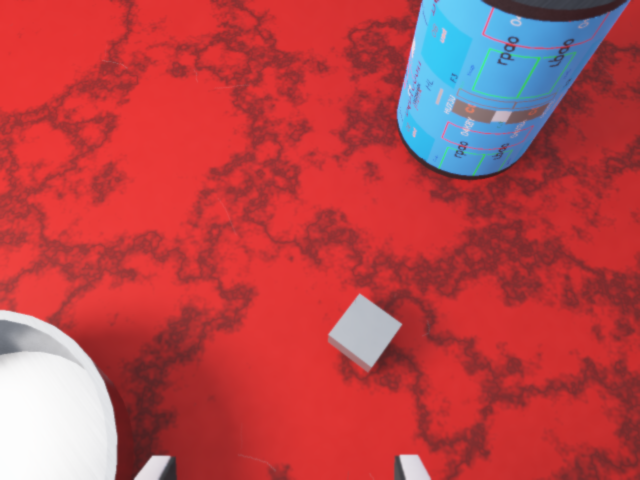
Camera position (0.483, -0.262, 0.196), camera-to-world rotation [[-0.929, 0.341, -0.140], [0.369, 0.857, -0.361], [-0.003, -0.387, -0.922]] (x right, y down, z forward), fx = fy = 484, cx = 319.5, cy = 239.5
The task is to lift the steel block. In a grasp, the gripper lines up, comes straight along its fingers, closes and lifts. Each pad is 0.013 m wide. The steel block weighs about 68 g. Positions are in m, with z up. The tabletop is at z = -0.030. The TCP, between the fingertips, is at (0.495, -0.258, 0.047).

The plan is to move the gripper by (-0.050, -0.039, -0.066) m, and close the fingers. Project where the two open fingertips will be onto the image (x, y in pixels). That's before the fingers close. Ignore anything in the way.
(303, 331) and (437, 331)

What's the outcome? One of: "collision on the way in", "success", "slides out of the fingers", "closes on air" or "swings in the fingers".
success
